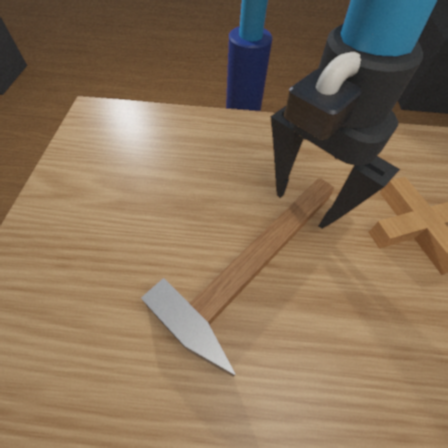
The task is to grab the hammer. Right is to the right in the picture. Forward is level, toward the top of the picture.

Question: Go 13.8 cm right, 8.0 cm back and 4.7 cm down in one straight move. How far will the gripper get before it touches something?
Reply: About 1.9 cm
